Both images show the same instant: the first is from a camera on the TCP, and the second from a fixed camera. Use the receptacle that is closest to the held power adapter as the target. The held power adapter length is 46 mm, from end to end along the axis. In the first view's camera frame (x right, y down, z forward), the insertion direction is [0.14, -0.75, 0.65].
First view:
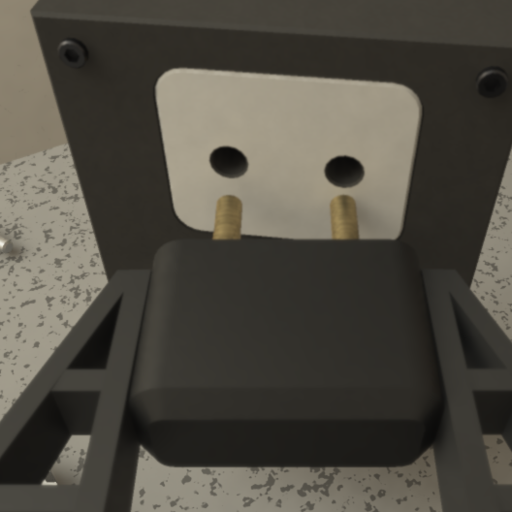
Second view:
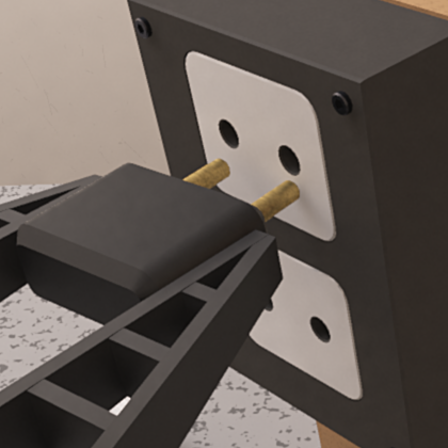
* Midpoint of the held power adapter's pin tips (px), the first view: (286, 202)
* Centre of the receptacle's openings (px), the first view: (286, 167)
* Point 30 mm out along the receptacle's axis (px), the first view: (256, 304)
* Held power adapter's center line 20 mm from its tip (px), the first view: (286, 290)
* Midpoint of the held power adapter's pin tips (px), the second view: (257, 177)
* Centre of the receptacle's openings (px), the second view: (258, 146)
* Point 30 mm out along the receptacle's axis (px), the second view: (133, 212)
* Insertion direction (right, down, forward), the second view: [0.69, -0.48, 0.54]
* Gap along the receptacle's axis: 2 mm
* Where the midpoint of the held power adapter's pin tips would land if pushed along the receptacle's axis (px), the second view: (264, 174)
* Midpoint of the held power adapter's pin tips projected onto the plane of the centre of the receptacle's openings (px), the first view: (287, 196)

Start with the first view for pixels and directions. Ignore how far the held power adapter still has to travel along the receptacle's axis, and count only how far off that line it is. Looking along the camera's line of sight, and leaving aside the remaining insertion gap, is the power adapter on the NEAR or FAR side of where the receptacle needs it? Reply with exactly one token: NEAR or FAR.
FAR

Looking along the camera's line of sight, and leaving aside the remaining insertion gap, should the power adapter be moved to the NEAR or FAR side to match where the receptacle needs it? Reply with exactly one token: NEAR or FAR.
NEAR

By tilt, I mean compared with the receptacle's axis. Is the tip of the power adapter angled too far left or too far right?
Too far left

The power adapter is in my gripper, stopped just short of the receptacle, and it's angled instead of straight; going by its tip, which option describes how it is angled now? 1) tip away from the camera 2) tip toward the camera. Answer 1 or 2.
1

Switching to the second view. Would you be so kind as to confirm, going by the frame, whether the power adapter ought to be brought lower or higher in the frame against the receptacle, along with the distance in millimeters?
Higher, 5 mm

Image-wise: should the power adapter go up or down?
Up
